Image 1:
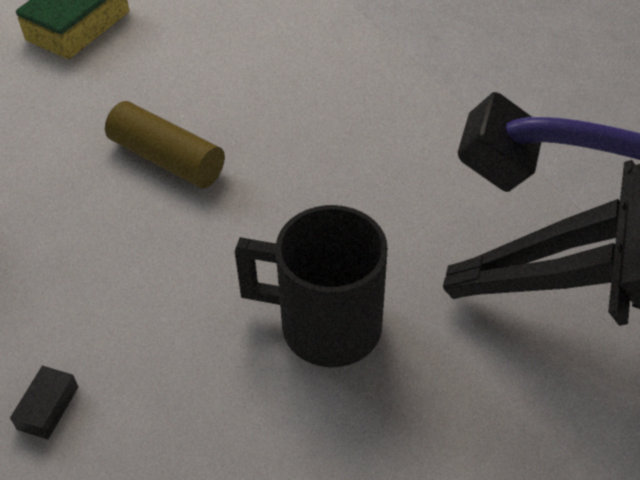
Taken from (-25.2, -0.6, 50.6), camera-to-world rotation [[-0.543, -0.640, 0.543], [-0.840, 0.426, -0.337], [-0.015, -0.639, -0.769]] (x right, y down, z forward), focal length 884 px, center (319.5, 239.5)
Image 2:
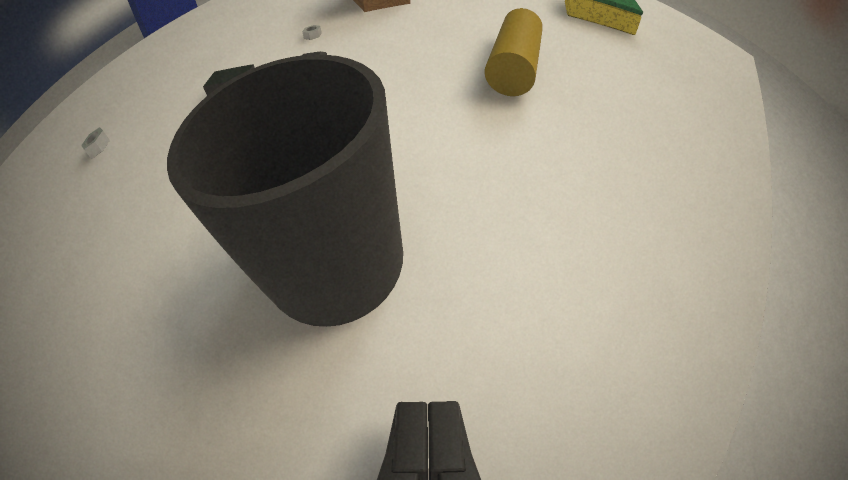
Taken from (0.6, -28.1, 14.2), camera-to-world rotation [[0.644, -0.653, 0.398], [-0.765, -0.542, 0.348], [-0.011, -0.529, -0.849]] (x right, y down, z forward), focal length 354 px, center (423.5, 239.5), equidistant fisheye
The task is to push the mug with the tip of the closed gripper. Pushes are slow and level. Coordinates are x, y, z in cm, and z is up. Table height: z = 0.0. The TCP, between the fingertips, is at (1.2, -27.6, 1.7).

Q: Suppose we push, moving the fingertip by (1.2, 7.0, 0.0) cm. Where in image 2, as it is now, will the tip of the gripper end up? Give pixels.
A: (316, 274)

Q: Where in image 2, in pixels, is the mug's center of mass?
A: (311, 197)

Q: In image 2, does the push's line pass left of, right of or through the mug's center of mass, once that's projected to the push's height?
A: Left of it

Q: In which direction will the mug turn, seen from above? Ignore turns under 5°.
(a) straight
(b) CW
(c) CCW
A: b

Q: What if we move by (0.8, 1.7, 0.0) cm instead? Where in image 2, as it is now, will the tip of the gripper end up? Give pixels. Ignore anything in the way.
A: (405, 367)

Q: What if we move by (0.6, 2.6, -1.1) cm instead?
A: (386, 362)

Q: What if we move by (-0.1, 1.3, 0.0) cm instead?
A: (398, 394)

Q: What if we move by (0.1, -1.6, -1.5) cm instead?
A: (461, 440)
